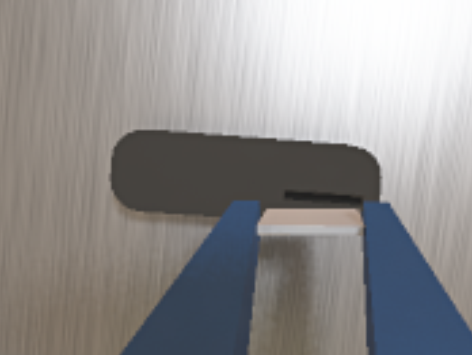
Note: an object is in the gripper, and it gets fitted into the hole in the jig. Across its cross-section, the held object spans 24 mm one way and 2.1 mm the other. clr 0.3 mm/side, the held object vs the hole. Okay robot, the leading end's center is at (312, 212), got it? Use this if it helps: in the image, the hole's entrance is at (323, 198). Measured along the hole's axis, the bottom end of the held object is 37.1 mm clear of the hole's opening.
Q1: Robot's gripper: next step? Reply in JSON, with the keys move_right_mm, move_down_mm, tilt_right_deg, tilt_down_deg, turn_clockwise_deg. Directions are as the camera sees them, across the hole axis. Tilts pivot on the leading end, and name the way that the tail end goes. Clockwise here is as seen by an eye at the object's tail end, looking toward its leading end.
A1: {"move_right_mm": 5.4, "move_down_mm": -0.4, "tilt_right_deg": 4, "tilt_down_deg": -1, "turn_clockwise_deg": 4}

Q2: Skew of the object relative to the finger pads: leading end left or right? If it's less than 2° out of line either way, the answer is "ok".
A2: ok

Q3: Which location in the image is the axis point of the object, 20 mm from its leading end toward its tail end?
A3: (311, 222)

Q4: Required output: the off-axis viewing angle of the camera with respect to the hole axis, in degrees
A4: 7

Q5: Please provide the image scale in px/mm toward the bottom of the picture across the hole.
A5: 3.2

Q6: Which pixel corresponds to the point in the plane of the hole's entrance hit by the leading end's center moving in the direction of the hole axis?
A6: (306, 199)
